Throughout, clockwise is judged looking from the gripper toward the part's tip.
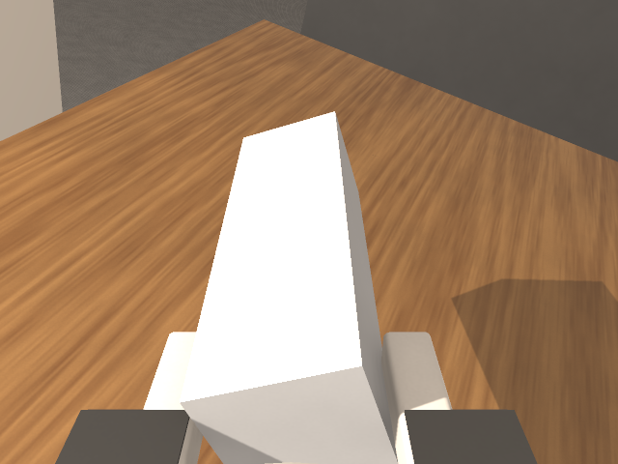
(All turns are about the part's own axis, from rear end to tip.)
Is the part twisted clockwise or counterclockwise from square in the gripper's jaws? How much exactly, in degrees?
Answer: counterclockwise, 17°
